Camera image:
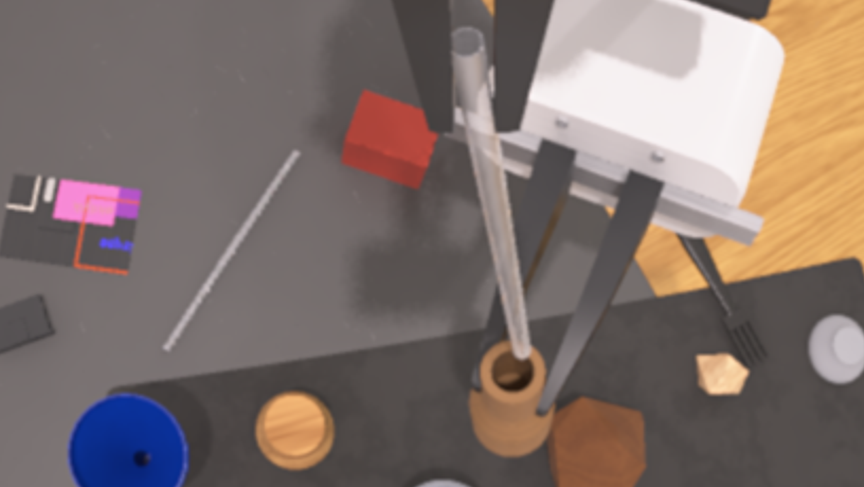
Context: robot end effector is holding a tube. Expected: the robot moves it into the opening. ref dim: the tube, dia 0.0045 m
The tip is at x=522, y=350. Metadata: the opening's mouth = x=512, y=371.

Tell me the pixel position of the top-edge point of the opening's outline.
x=512, y=350
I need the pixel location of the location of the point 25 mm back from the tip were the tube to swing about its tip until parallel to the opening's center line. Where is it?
x=523, y=324
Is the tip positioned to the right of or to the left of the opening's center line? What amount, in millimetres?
2.4 mm right
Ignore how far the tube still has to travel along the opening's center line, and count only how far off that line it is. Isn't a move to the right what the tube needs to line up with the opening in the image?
No
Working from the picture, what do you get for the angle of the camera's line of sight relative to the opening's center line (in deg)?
13.3
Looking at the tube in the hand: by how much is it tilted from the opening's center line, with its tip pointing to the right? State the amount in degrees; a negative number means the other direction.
3.4
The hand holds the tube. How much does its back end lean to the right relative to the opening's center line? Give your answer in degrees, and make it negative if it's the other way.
-3.4
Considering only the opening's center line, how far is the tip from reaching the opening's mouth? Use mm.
Hard to tell from nearly end-on: about 11 to 39 mm. A side view would help.
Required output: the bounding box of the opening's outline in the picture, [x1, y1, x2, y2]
[490, 350, 534, 393]
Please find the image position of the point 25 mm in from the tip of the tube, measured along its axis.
x=517, y=324
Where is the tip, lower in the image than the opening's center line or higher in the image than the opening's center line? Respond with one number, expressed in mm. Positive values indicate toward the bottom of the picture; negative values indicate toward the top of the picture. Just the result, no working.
-0.5
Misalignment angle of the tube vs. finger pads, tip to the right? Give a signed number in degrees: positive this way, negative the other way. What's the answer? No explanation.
5.1
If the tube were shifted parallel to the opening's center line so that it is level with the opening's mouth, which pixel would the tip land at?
x=521, y=369
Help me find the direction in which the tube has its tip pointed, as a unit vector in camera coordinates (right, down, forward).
[0.08, 0.41, 0.91]
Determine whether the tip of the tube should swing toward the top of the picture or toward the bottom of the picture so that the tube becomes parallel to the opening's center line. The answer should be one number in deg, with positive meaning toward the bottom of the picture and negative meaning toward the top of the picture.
-0.1
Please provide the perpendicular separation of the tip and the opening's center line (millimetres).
2.4
